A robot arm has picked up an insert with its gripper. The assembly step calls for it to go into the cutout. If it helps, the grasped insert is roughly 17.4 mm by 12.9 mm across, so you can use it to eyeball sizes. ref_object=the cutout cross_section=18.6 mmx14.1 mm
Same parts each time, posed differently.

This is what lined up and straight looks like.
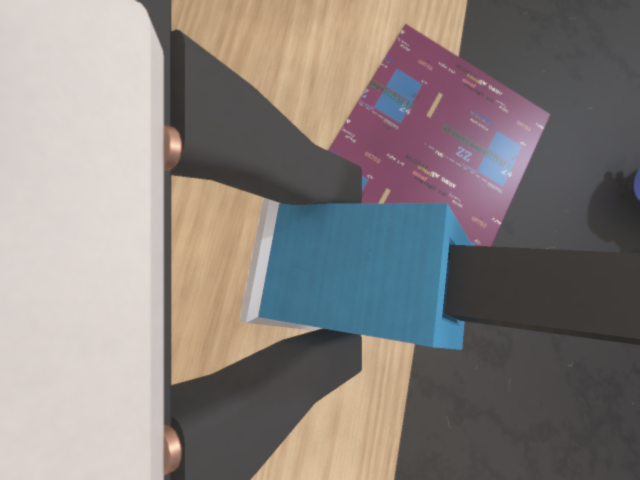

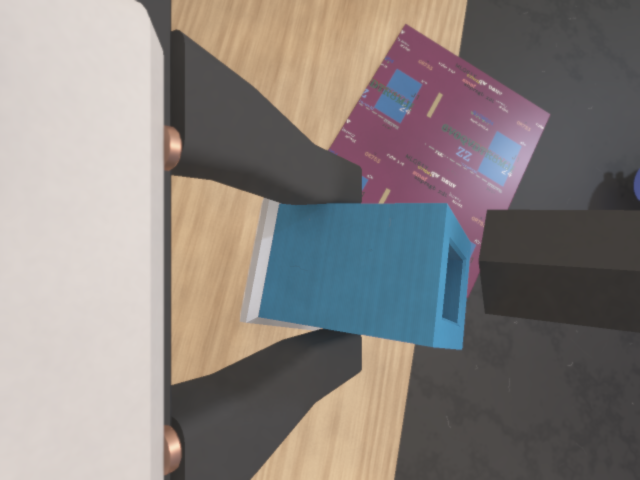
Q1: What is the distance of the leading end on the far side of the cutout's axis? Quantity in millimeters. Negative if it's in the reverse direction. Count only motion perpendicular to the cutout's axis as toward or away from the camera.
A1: 1.8
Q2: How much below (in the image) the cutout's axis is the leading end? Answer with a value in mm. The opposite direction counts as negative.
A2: -5.0
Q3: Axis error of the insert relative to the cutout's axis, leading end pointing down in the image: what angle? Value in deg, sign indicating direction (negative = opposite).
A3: 0
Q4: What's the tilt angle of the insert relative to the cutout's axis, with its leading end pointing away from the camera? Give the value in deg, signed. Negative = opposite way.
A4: 0
